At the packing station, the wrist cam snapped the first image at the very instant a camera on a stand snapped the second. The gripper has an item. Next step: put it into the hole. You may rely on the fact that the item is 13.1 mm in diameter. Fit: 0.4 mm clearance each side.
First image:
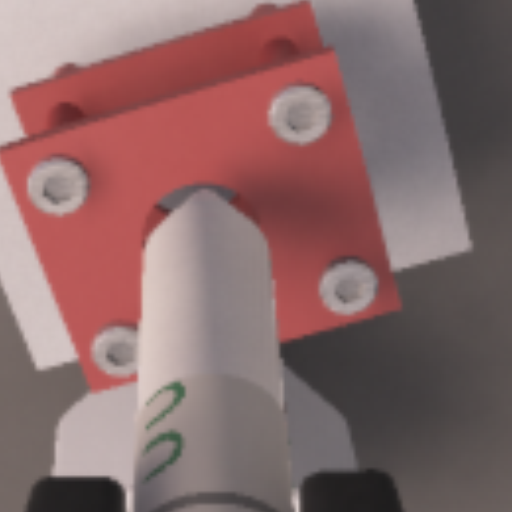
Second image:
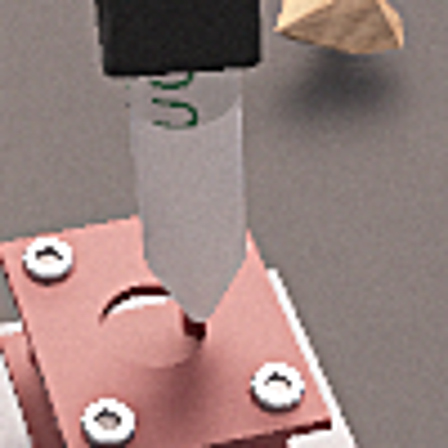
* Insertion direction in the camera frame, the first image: [0.04, -0.52, 0.85]
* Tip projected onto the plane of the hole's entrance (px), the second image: (198, 326)
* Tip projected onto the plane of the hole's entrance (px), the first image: (203, 191)
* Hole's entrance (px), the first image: (202, 238)
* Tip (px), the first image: (204, 202)
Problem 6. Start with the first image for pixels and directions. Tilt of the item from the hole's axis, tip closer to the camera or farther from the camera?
Closer
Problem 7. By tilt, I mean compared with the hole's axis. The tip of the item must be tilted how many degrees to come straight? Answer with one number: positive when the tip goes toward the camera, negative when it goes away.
-6°
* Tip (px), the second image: (200, 312)
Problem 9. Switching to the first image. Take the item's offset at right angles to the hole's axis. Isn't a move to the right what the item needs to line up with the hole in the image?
No
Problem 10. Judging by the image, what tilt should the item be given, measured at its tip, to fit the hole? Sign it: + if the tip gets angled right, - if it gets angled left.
-3°
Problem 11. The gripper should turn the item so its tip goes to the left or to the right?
So the tip goes to the left.
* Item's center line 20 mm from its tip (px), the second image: (191, 203)
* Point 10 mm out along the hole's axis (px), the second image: (157, 274)
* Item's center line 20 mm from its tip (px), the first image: (208, 307)
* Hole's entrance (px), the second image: (153, 324)
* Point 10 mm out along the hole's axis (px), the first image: (206, 279)
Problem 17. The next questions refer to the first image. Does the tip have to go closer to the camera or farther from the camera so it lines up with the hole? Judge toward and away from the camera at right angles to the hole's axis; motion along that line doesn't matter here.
Farther
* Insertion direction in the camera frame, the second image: [-0.03, 0.69, 0.73]
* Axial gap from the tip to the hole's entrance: 2.8 mm
